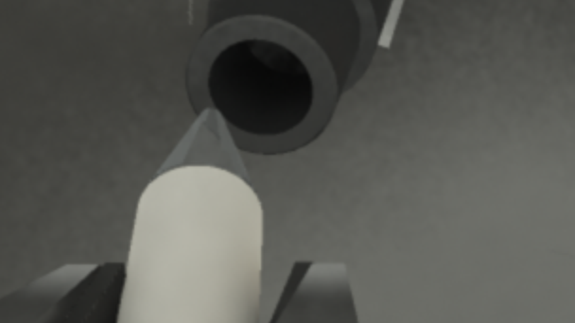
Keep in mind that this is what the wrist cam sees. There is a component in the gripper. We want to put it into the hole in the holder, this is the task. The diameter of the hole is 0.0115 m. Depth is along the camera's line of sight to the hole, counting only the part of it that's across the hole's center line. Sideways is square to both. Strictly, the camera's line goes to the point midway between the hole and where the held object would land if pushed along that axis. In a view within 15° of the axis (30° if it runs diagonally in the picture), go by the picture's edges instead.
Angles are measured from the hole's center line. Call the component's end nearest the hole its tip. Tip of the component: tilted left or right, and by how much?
Left by 11°

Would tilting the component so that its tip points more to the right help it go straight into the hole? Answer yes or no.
yes

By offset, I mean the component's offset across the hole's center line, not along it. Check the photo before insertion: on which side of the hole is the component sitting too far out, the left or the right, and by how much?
The left, 3.0 mm

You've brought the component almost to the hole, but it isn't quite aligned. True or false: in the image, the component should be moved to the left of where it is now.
False
